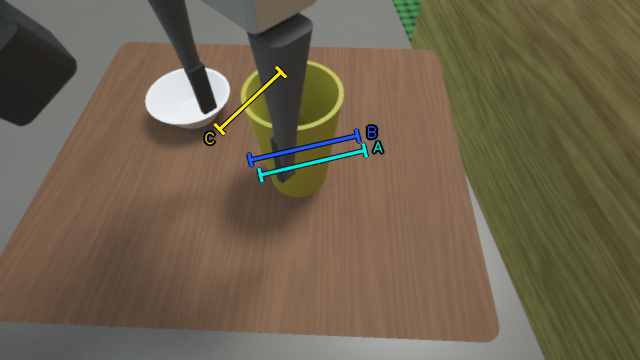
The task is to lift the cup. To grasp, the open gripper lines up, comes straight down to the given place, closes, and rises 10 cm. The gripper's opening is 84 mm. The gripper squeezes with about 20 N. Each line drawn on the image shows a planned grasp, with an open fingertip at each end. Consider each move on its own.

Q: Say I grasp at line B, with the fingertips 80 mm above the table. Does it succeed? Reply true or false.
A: false

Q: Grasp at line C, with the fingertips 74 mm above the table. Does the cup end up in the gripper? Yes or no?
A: No

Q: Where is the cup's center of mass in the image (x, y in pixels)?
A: [296, 140]
